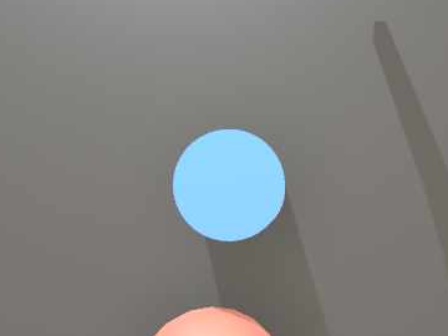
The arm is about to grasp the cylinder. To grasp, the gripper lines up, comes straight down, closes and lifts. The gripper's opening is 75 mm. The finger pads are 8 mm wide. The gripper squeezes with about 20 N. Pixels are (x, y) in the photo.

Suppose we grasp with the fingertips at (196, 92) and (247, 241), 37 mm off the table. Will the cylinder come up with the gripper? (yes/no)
yes
